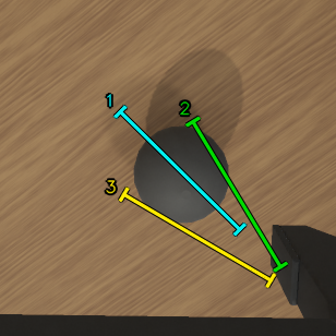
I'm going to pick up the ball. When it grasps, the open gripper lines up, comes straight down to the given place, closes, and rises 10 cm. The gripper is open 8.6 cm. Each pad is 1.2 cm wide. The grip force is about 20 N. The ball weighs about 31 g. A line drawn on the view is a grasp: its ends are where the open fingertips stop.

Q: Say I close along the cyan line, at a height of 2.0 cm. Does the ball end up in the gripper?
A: Yes
